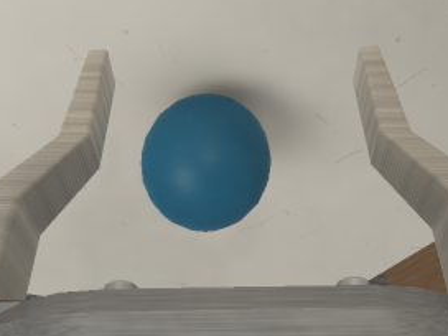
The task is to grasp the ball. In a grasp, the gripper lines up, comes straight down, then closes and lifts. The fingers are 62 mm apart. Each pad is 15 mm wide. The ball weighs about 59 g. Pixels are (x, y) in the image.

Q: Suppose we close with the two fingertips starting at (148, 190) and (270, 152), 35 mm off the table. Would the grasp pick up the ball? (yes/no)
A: yes
